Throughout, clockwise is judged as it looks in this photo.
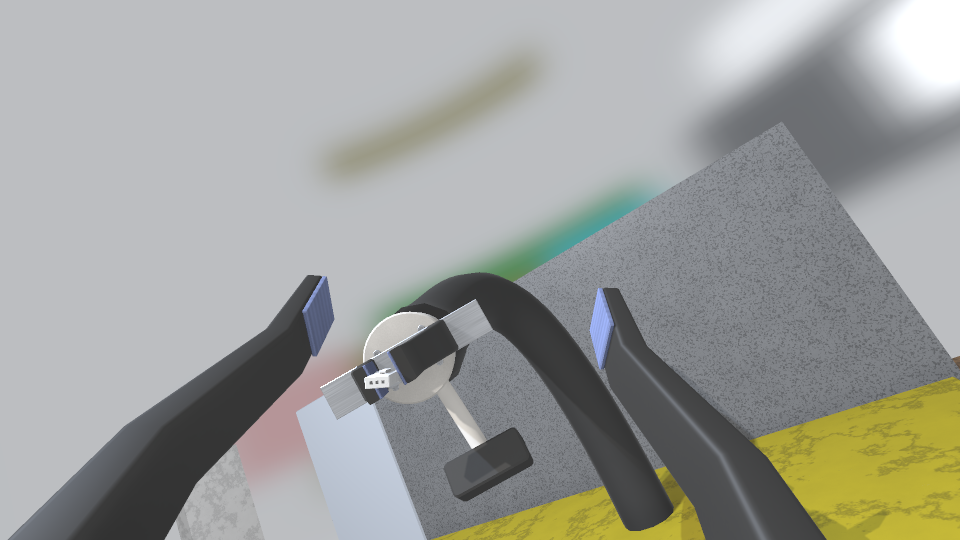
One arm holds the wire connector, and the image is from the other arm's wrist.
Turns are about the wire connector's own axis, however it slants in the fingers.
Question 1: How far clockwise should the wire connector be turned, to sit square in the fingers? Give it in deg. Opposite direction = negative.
-25
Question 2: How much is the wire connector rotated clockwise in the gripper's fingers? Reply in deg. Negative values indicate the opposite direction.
25
